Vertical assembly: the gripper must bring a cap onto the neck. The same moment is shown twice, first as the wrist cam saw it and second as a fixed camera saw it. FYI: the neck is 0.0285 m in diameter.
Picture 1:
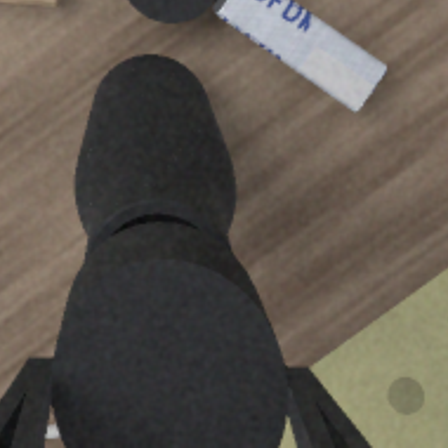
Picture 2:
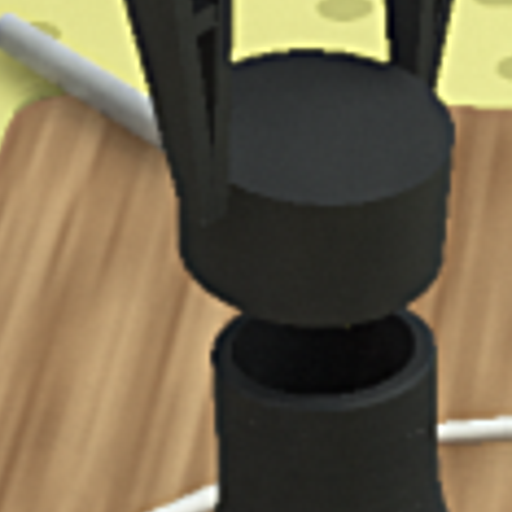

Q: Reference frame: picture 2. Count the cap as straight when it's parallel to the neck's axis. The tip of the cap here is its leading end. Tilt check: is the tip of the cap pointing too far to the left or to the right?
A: left

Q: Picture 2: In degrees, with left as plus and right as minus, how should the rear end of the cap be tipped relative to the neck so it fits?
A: +5°

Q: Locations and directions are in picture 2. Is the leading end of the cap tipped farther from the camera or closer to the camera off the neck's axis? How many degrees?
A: Farther, 5 degrees

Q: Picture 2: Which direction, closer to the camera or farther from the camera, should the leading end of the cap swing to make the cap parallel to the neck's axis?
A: Closer

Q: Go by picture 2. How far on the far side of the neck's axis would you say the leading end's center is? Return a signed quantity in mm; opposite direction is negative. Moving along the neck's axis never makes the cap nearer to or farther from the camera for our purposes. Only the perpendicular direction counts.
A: 0.6

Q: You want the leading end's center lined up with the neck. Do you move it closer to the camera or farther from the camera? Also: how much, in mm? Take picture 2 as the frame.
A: Closer, 0.6 mm
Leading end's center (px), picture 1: (163, 328)
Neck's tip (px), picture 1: (159, 278)
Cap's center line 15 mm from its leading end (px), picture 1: (167, 376)
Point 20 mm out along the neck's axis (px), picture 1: (163, 344)
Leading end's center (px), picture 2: (310, 247)
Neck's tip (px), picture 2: (323, 345)
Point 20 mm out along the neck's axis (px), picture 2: (317, 205)
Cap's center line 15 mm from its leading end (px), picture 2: (317, 144)
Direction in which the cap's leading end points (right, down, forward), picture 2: [-0.05, 0.69, 0.72]
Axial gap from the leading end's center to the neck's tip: 13.8 mm
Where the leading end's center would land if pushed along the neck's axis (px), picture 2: (314, 343)
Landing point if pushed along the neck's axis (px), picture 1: (161, 285)
